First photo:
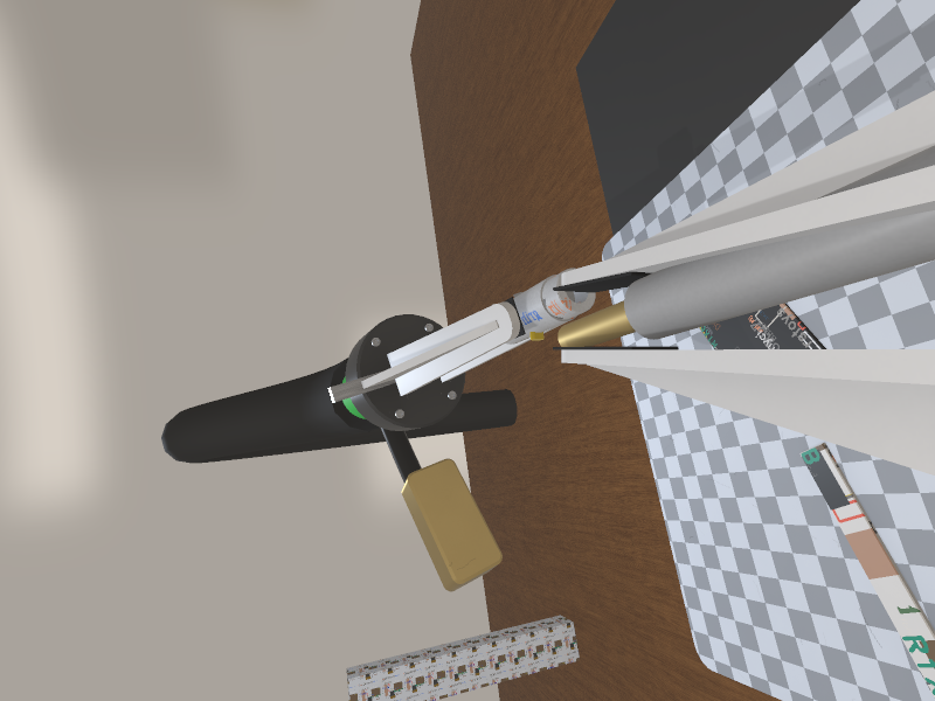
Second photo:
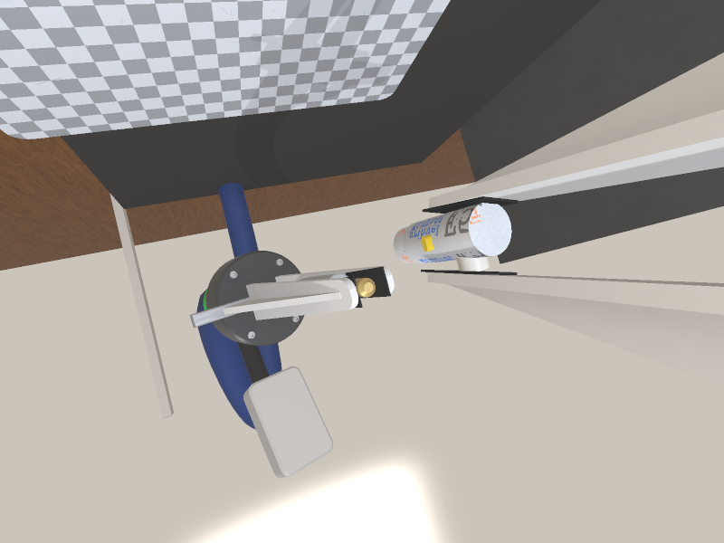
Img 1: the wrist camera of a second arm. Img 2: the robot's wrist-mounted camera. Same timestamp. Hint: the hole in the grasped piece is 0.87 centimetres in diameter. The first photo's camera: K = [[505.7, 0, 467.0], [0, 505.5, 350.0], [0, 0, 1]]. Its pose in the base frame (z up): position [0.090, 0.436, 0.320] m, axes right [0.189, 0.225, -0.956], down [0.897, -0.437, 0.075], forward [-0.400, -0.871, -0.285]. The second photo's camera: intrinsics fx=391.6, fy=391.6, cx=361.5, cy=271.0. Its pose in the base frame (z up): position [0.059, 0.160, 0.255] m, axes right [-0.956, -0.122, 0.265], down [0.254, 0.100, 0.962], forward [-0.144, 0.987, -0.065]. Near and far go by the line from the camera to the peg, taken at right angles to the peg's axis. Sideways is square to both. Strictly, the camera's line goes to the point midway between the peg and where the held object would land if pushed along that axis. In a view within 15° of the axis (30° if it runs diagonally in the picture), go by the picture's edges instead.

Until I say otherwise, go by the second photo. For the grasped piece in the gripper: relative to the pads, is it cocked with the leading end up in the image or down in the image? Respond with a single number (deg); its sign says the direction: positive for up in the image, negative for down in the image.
-4

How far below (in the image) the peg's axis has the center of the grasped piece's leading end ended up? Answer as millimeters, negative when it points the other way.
-15

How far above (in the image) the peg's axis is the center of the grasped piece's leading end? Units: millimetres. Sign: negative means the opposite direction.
15

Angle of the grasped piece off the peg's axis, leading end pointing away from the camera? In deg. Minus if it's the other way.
0

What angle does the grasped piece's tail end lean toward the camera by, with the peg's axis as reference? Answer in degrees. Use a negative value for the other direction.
0

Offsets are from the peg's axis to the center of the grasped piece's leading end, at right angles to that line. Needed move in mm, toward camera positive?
16 mm
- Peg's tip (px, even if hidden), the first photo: x=566, y=339
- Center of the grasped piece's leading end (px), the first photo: x=576, y=290
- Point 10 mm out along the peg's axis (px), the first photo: x=547, y=346
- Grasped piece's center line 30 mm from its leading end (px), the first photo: x=529, y=313
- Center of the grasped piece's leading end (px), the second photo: x=409, y=245
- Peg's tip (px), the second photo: x=368, y=287
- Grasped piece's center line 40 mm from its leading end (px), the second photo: x=475, y=231
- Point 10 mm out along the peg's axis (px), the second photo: x=379, y=287
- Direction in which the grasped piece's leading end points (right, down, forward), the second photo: [-0.41, 0.04, 0.91]
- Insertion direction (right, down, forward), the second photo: [-0.41, 0.04, 0.91]
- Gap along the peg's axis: 9 mm
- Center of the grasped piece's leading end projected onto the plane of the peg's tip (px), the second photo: x=398, y=247
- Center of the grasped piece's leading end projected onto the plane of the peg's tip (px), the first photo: x=594, y=281

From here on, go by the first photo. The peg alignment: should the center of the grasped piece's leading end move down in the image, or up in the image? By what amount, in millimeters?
Down, 12 mm

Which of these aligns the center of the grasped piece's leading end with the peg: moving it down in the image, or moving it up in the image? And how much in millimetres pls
Down, 12 mm

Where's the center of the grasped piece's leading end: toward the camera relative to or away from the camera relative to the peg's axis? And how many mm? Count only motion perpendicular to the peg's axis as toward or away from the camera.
Away, 18 mm

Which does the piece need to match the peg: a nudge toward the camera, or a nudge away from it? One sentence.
It needs a nudge toward the camera.
